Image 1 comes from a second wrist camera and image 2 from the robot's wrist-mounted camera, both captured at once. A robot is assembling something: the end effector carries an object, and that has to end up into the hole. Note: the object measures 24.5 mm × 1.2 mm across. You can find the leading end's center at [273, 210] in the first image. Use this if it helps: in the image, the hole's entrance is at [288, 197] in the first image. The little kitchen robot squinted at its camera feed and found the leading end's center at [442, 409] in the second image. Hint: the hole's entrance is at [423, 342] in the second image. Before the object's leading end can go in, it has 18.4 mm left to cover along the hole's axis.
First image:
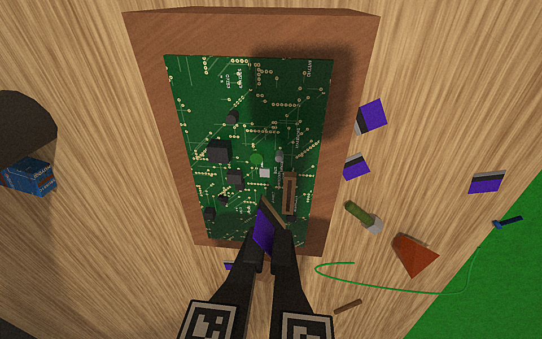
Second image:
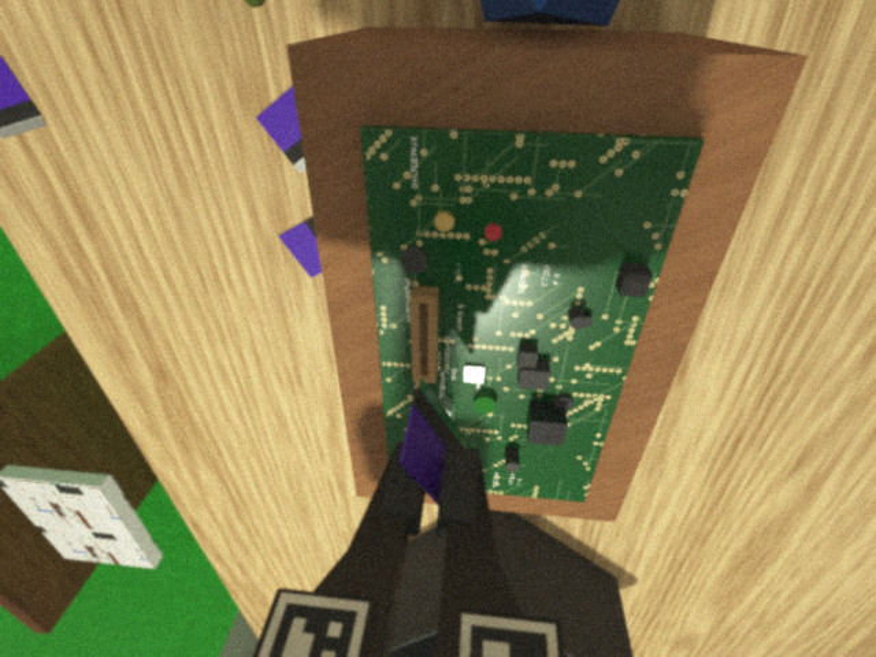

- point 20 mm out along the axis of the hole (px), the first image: [287, 223]
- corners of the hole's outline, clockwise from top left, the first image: [287, 180], [291, 180], [289, 211], [285, 211]
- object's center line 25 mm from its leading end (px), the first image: [268, 252]
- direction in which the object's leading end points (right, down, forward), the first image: [0.10, -0.60, 0.80]
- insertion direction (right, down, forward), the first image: [0.10, -0.60, 0.80]
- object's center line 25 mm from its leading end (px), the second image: [431, 493]
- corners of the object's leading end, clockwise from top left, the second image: [416, 377], [420, 376], [466, 438], [462, 439]
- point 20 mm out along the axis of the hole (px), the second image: [413, 390]
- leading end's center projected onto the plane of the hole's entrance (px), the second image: [448, 364]
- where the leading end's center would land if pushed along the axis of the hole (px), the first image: [276, 186]

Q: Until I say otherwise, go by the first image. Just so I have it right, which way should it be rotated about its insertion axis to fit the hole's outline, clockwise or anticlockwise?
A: Clockwise

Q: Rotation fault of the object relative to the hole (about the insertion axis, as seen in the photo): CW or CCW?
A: CCW

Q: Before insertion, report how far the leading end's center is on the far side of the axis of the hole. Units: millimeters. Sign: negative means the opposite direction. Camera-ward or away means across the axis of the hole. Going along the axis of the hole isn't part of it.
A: -7.2

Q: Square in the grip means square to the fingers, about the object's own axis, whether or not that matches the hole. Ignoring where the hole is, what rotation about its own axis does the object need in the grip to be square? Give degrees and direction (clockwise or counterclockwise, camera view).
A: 30° clockwise

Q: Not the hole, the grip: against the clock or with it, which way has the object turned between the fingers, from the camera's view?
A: against

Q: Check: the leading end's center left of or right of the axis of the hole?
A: left

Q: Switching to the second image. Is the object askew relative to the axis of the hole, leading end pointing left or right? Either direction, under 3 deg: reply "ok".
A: ok
